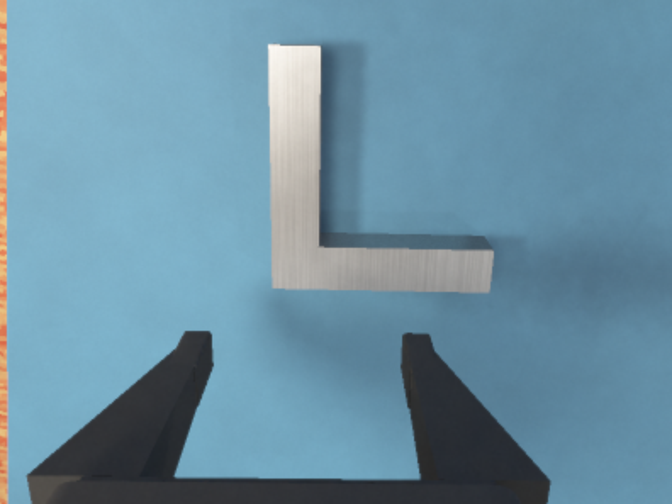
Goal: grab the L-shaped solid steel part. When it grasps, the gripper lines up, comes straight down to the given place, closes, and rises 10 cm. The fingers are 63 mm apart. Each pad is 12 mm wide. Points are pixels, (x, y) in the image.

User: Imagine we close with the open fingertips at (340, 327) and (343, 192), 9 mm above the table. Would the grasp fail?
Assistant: No.
